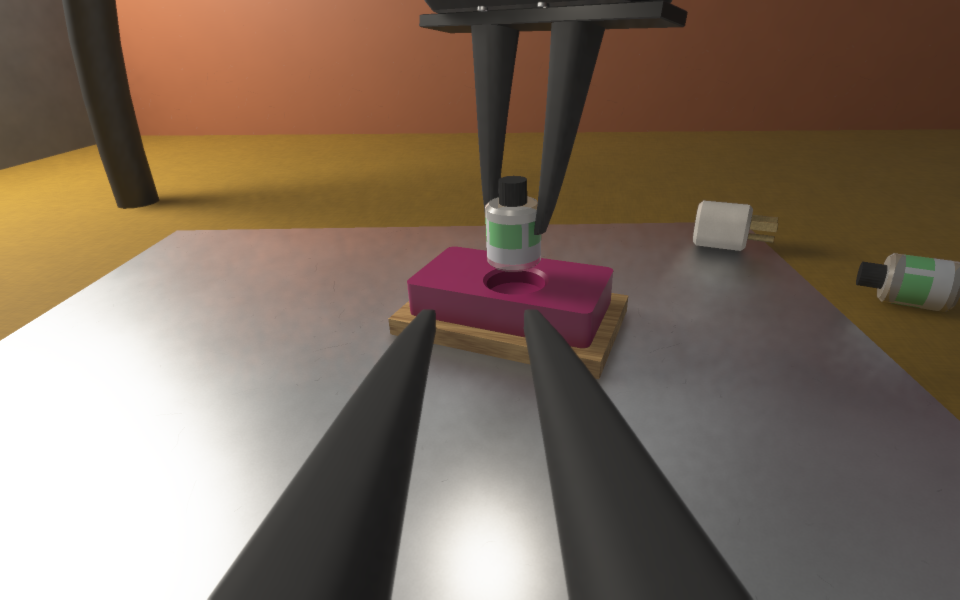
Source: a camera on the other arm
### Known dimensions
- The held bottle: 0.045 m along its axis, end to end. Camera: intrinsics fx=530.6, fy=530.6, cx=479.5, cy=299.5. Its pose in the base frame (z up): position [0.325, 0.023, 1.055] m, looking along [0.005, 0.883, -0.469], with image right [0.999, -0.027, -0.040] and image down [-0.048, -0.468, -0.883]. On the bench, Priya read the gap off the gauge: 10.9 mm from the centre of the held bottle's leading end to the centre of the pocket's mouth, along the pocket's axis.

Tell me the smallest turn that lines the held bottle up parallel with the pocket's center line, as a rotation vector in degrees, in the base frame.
[0, 0, 0]
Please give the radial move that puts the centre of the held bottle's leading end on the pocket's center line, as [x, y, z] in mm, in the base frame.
[0.8, 0.9, 0.0]
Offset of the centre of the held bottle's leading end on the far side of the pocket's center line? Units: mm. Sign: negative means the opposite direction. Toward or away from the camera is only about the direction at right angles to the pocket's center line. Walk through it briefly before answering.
Leading end at (514, 262), pocket at (515, 279)
Gap along the axis ≈ 10.9 mm
Pushed straight in, it lands at (514, 280)
Its miss has a component of 0.8 px toward the camera
Scale that way ≈ 0.79 px/mm
Offset = 0.8 / 0.79 = 1.0 mm
So: -1.0
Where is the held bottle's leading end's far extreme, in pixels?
(514, 253)
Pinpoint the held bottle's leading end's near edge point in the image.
(514, 271)
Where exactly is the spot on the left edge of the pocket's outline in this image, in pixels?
(486, 279)
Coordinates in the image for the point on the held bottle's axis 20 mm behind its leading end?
(513, 227)
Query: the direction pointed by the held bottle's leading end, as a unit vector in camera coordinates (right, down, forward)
[0.05, 0.88, 0.47]
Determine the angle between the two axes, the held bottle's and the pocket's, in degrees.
0
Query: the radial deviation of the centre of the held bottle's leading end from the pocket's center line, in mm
1.2
